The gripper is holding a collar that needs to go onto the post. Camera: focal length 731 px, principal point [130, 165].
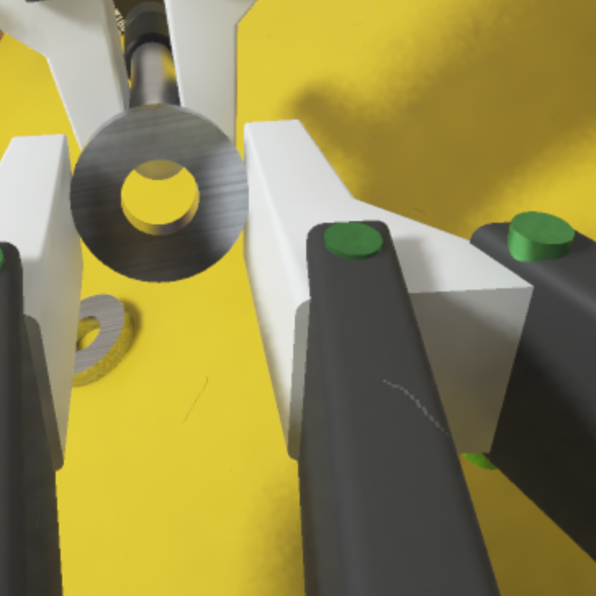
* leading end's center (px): [158, 188]
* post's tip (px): [158, 152]
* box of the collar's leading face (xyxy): [72, 103, 244, 269]
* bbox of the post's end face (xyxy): [127, 123, 188, 180]
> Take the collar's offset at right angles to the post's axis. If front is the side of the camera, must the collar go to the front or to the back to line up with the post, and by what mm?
To the front, 3.5 mm.
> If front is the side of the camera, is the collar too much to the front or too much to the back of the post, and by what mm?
Too much to the back, 3.5 mm.
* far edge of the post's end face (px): [160, 180]
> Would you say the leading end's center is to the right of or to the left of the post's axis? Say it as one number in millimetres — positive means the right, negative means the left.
-0.3
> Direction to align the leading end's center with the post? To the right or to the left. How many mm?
right, 0.3 mm
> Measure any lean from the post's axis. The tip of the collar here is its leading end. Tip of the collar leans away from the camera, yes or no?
Yes
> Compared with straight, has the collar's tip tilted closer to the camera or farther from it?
Farther from the camera.
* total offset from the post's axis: 3.5 mm
